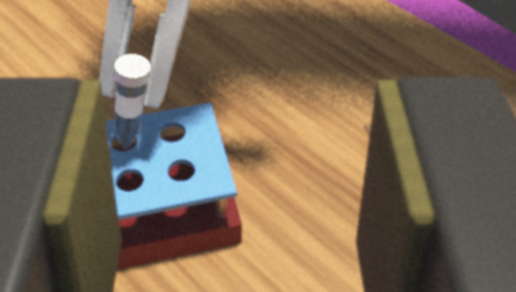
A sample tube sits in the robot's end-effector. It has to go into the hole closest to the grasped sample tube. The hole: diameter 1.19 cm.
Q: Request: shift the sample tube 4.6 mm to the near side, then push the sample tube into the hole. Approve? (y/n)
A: No. That move goes the wrong way. Tilt the sample tube's top 9° left, pivoting on its lower end. Move the sample tube 4.6 mm to the far side. Then guide it straight in.
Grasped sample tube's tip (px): x=125, y=146
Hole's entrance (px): x=123, y=140
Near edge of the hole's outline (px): x=125, y=151
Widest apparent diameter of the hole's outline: 27 px
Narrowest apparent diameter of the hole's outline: 20 px
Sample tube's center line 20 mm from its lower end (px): x=128, y=112
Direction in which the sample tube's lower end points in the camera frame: [-0.15, 0.81, 0.57]
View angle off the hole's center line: 42°
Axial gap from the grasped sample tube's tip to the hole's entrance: 1.6 mm
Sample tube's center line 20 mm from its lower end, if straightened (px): x=121, y=114
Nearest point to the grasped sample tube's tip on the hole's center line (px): x=123, y=138
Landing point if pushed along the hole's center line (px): x=125, y=148
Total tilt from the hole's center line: 9°
